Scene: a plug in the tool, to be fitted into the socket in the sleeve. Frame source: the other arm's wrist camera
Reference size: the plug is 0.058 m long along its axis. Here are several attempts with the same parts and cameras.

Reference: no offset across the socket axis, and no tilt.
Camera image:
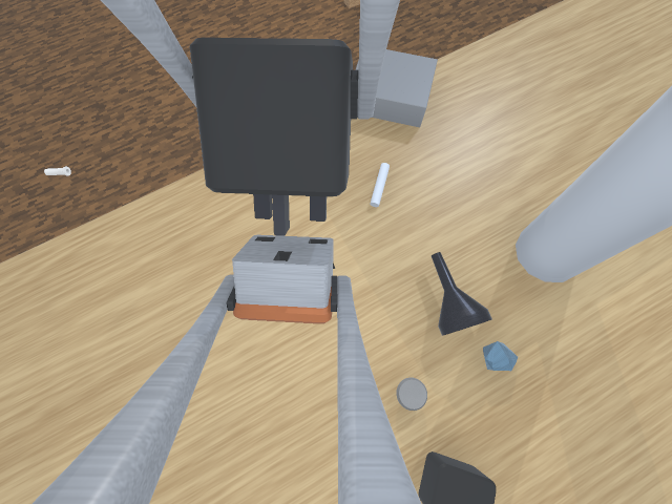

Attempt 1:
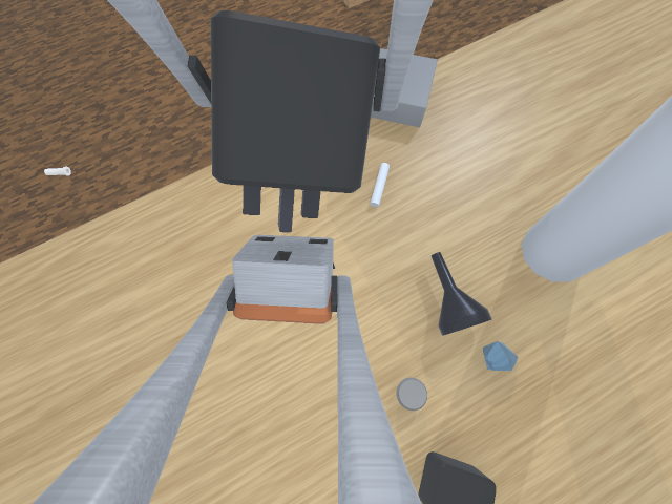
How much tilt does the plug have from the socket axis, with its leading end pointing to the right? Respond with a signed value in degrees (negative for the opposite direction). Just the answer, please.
-5

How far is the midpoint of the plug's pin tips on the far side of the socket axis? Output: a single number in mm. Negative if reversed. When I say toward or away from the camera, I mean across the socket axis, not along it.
-5.1

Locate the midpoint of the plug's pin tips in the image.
(282, 222)

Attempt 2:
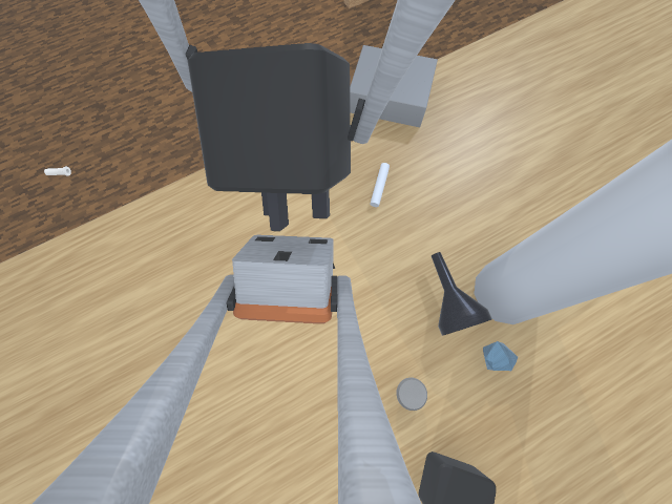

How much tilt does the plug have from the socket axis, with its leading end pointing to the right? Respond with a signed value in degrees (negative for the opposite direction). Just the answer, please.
3

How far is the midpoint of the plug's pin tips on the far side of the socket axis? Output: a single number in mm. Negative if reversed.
7.4

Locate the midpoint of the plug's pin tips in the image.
(287, 222)

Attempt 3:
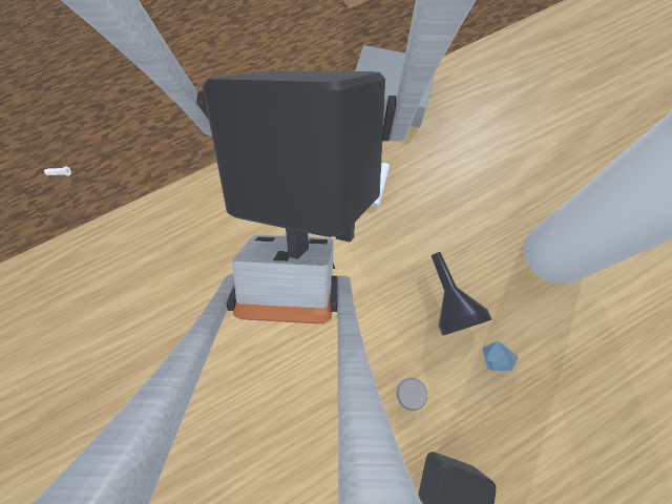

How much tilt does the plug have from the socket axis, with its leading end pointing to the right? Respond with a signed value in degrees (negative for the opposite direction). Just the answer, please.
3

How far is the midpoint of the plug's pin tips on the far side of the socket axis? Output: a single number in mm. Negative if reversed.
-1.2

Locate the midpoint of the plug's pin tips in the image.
(308, 244)

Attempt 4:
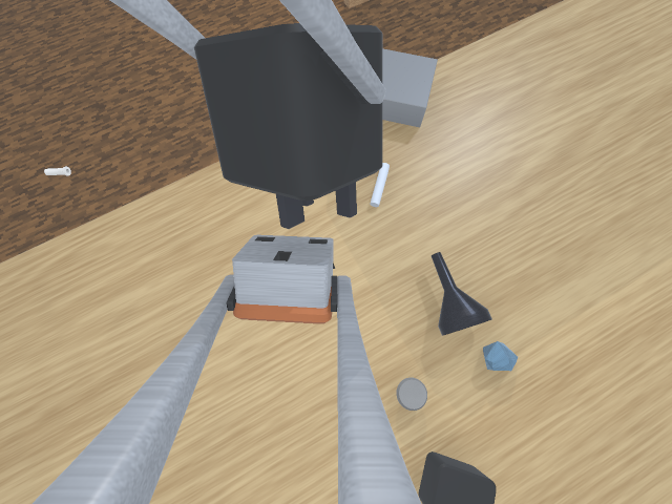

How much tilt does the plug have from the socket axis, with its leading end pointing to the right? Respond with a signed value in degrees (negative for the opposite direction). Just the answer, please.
6

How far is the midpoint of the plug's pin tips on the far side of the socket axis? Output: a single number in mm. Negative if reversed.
-1.8

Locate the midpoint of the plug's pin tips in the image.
(307, 217)

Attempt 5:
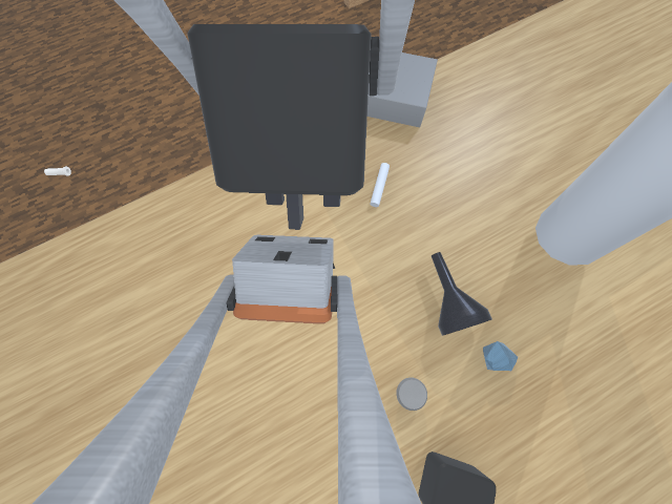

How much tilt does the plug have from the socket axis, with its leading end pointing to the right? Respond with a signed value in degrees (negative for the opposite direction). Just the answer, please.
2

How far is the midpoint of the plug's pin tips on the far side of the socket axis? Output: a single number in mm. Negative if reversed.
-3.0

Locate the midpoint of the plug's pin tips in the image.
(299, 215)

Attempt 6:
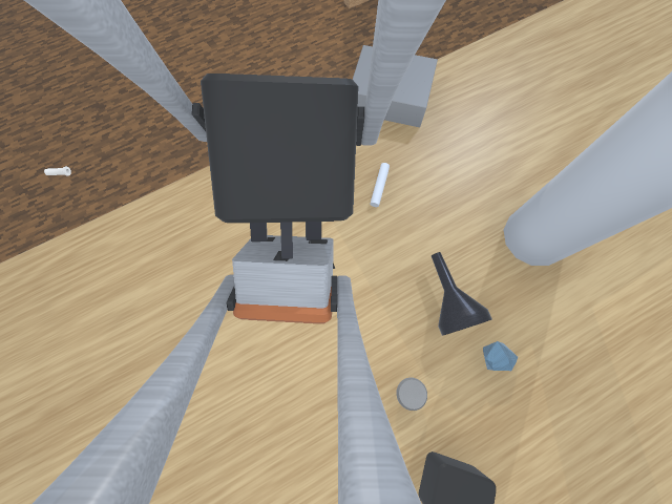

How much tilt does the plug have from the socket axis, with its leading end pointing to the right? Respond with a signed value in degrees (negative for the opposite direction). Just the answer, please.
0

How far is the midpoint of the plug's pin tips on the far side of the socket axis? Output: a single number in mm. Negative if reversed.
0.1

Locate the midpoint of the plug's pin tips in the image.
(287, 248)

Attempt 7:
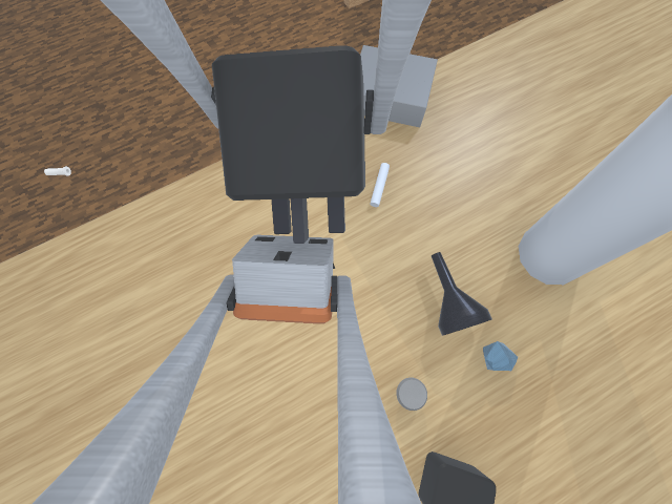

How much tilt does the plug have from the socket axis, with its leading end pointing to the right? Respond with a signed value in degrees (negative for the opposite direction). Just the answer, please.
3

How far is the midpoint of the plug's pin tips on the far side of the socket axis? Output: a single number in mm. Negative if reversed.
-3.0

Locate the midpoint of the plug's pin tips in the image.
(305, 237)
